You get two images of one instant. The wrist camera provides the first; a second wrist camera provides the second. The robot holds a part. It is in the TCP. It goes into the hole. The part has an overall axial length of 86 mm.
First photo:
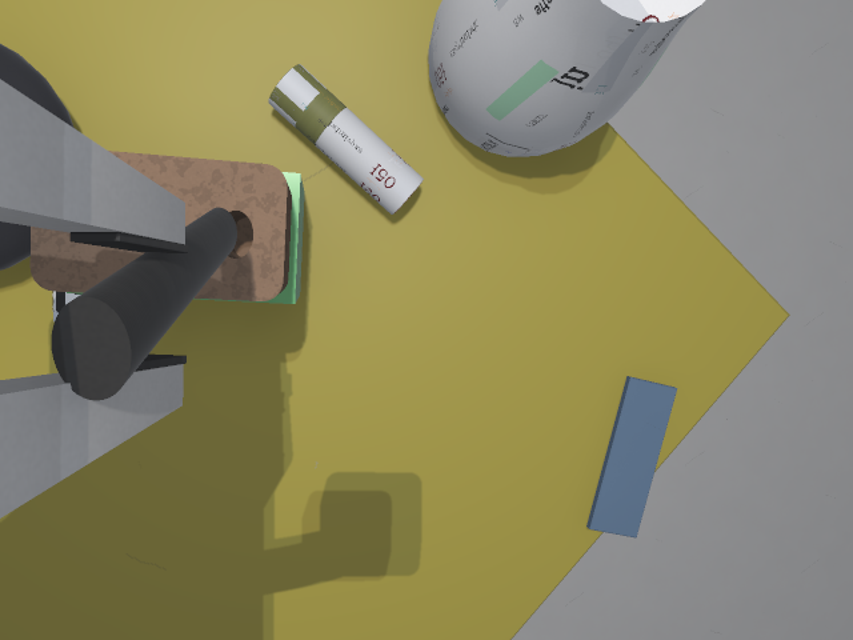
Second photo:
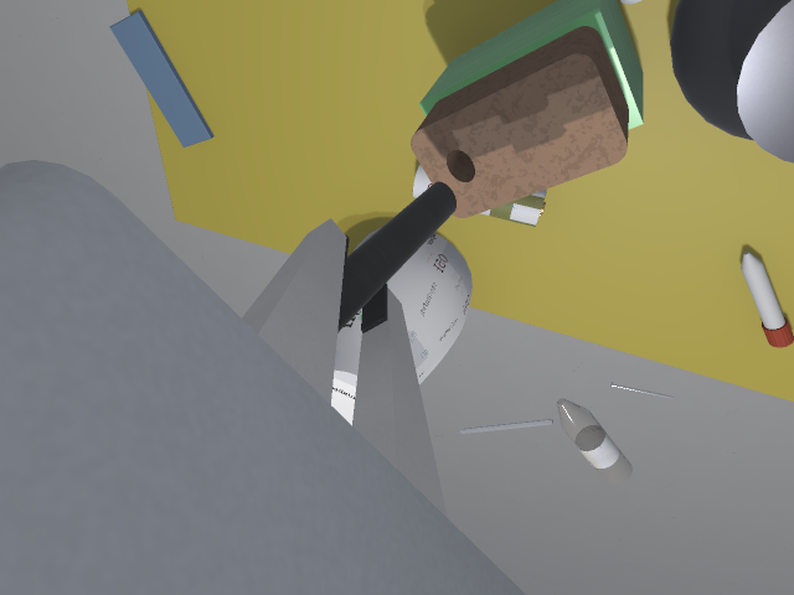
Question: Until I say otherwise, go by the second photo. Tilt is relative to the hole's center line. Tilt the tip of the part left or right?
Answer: Left
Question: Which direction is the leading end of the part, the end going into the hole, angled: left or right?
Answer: right
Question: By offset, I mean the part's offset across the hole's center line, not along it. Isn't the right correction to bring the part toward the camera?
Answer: No
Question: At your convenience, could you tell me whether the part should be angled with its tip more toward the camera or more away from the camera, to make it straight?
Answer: Toward
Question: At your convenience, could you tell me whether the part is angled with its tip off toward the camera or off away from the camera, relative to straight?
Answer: Away
